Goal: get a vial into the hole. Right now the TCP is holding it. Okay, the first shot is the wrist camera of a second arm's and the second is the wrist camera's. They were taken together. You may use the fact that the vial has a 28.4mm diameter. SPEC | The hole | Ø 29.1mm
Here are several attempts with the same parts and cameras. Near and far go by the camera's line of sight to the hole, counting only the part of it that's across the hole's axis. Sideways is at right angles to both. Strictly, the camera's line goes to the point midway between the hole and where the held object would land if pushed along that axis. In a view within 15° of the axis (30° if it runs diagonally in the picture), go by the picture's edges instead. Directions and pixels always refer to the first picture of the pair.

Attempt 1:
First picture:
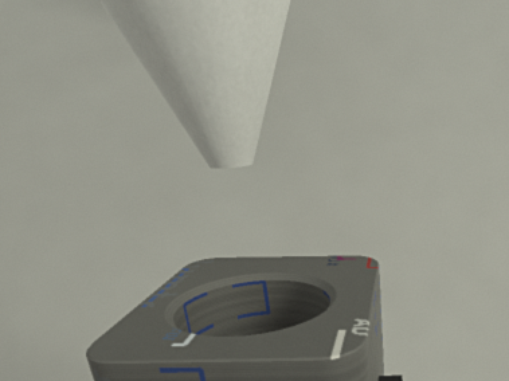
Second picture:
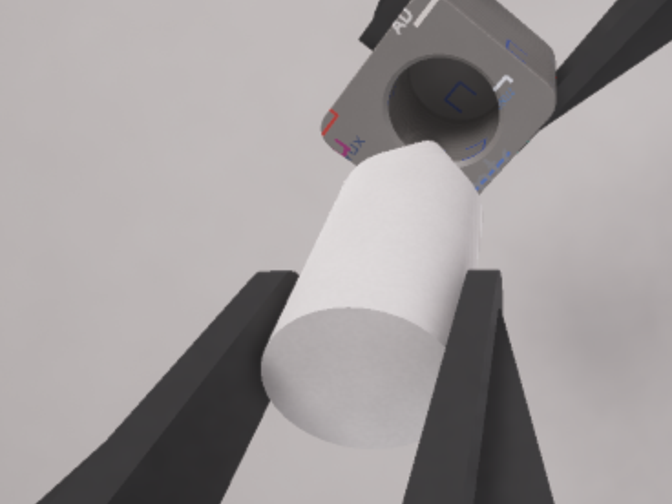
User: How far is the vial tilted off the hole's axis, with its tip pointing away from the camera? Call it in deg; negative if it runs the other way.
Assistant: -2
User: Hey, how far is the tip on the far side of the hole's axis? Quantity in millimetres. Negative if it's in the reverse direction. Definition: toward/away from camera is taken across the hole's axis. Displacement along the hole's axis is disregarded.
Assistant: 0
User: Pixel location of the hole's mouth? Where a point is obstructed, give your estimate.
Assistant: (253, 300)
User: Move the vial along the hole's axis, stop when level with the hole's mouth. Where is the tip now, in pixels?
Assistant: (252, 299)

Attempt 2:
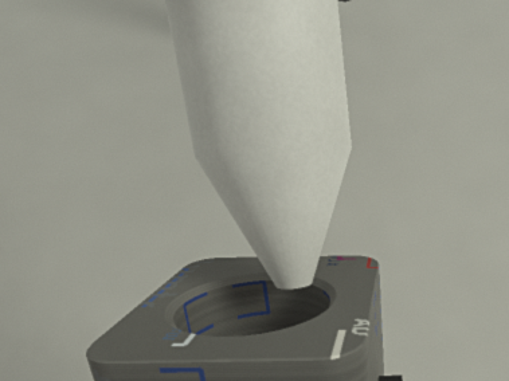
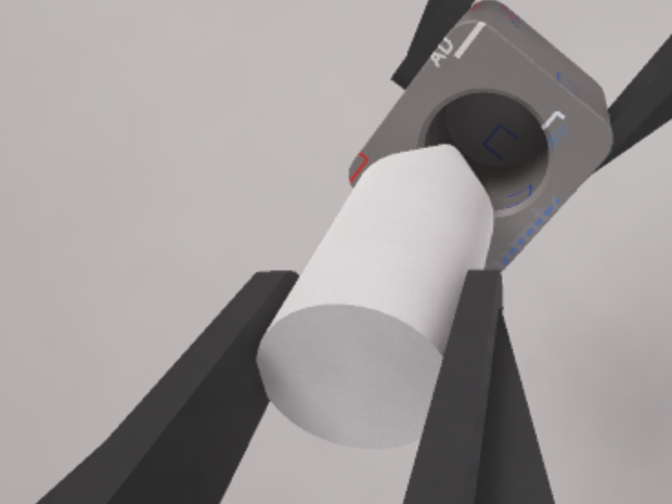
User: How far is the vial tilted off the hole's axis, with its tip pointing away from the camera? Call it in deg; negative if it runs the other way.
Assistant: -7
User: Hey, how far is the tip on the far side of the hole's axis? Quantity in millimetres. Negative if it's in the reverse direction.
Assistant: 4
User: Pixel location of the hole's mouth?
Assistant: (253, 300)
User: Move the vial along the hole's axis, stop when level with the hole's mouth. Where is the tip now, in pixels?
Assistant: (294, 288)

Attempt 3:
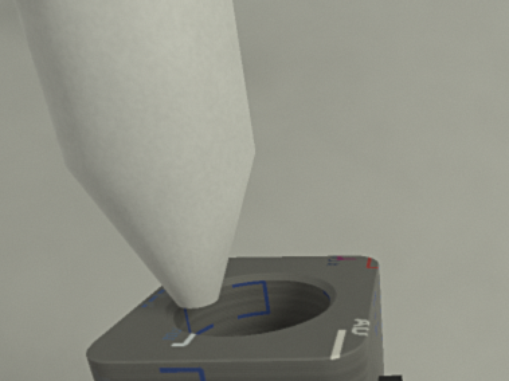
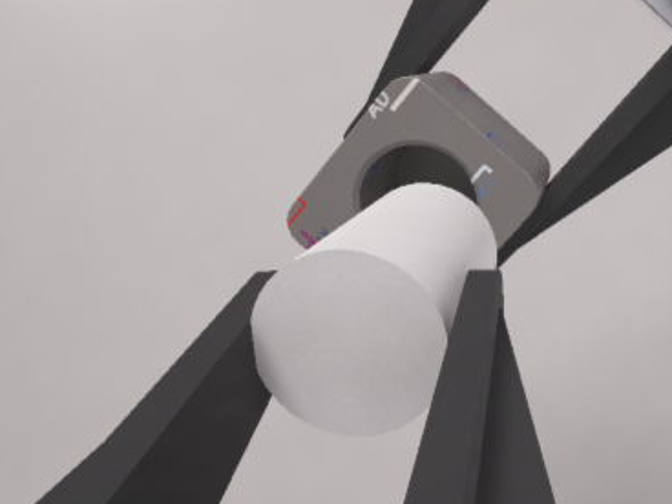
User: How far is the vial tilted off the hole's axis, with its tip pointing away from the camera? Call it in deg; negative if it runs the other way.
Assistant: 0
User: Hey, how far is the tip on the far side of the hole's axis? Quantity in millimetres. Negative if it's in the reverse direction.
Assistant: 0
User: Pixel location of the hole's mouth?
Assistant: (253, 300)
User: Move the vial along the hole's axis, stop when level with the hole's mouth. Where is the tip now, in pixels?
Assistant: (199, 308)

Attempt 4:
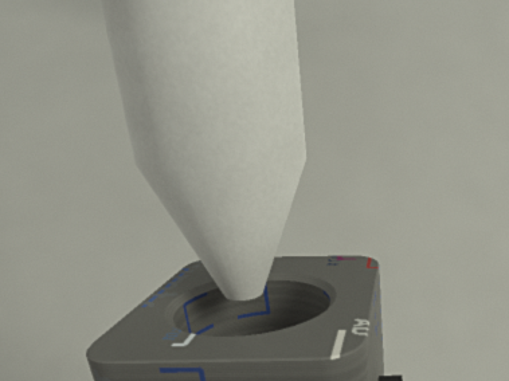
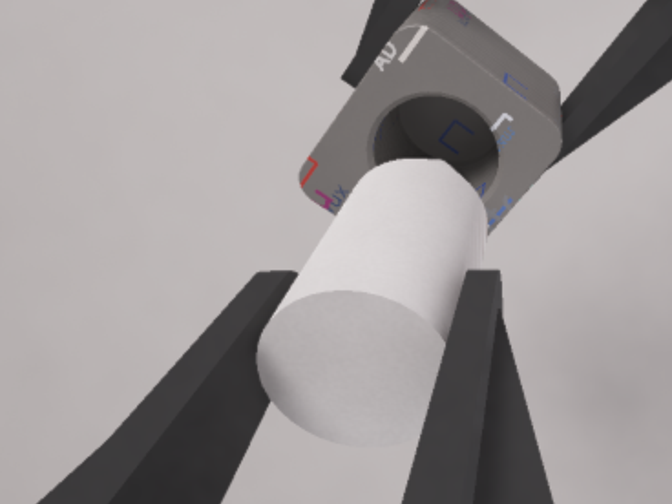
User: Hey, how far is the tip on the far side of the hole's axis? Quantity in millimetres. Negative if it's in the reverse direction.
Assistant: 3
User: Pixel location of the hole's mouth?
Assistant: (253, 300)
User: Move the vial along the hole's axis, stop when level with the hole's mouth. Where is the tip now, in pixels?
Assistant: (244, 294)
